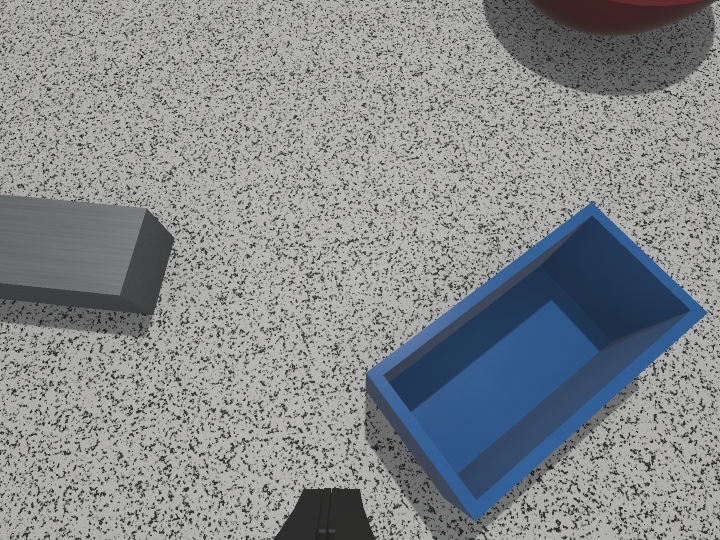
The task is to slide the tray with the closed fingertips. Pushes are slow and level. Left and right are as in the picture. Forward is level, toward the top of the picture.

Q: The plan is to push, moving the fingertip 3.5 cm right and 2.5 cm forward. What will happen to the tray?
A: It slides along with almost no turn.
